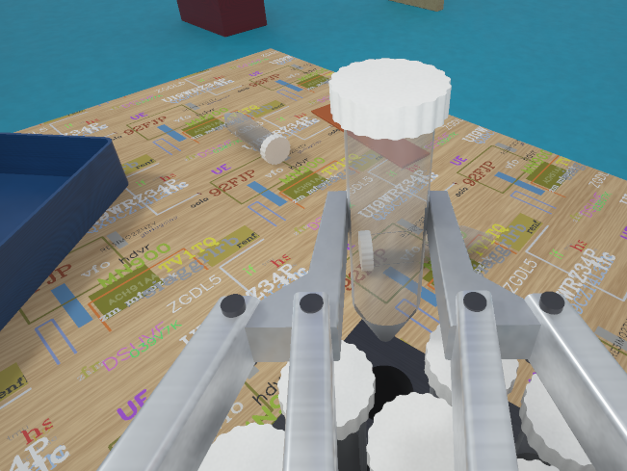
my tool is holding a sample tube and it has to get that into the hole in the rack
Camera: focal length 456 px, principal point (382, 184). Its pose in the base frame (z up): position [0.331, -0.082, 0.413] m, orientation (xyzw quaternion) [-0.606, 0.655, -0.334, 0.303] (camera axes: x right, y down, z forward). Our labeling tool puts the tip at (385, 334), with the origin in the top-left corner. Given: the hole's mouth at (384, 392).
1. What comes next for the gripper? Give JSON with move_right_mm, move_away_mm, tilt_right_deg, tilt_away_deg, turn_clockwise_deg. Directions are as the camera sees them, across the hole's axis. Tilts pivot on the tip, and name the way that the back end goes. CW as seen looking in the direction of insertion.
{"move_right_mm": 0.0, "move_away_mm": 0.4, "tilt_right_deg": 0, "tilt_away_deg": 0, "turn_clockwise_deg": 0}
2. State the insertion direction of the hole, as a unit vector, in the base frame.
[0.00, 0.00, -1.00]
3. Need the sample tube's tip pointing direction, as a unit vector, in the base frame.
[0.00, 0.00, -1.00]
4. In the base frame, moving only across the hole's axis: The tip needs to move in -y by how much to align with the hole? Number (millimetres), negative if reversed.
0.0
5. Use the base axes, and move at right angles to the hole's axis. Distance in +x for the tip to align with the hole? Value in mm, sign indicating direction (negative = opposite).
0.4
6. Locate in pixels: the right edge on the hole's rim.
(413, 393)
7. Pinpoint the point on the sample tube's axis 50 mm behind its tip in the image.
(387, 222)
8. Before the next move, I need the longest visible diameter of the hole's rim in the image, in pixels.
59 px
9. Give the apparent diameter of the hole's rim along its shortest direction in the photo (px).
56 px
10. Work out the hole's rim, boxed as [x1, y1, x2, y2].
[354, 365, 413, 422]
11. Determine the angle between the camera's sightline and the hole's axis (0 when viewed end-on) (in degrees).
29 degrees
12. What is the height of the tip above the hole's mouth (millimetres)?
37.2 mm
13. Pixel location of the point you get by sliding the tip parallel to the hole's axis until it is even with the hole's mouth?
(384, 393)
